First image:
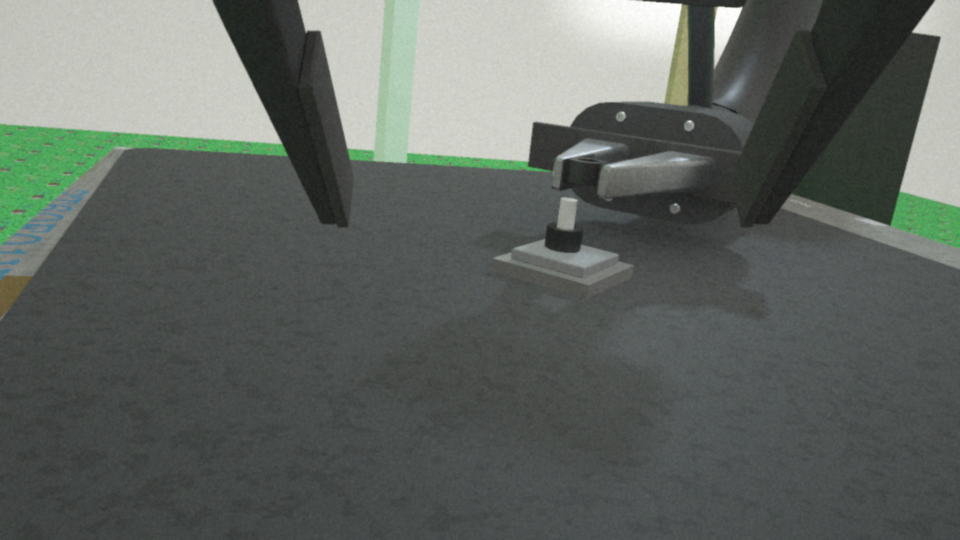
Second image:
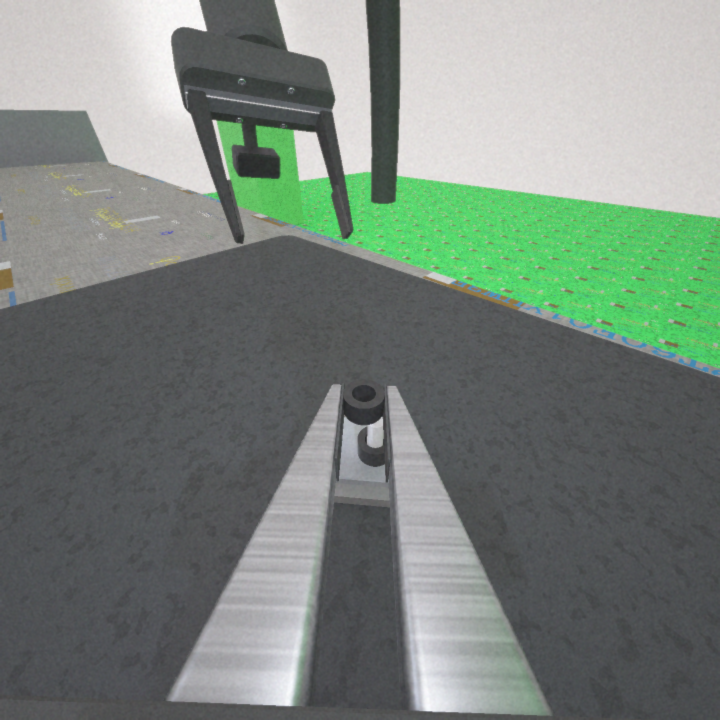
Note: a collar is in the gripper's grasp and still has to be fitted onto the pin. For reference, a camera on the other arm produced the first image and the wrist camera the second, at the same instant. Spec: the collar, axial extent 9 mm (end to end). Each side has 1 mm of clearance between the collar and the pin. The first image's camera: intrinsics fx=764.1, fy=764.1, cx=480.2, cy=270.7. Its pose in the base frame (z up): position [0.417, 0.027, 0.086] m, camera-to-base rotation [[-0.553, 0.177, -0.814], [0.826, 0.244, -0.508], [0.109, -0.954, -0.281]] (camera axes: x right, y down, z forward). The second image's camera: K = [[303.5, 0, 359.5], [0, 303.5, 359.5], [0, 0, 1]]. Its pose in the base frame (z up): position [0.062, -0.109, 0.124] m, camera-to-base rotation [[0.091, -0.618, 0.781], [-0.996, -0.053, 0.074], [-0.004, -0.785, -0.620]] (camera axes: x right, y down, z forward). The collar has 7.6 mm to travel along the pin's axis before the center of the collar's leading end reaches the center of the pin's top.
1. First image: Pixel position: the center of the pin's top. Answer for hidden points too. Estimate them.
[569, 199]

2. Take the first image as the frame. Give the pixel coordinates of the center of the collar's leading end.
[584, 182]

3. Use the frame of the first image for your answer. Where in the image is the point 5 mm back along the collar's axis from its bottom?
[586, 170]

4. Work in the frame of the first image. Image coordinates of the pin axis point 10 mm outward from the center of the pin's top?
[572, 175]

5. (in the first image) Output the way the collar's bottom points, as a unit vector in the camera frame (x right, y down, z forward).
[-0.10, 0.96, 0.28]

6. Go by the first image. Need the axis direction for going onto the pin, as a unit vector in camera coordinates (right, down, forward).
[-0.11, 0.95, 0.28]

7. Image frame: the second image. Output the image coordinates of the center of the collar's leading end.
[363, 410]

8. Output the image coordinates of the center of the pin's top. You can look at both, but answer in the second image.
[375, 421]

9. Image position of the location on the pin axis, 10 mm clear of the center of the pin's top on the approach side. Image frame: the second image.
[376, 403]

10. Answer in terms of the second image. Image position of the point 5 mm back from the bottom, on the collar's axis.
[363, 401]

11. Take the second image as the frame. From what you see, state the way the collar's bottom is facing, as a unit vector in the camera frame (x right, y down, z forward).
[-0.01, 0.78, 0.62]

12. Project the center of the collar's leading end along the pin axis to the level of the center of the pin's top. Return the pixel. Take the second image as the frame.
[363, 423]

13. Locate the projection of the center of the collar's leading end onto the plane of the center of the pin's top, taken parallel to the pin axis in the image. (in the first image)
[581, 201]

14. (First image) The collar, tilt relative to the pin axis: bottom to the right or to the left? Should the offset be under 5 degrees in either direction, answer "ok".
ok

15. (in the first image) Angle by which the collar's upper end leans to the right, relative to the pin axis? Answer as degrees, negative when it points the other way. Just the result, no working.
-0.6

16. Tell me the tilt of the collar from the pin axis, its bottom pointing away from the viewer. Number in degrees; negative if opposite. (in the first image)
-0.2
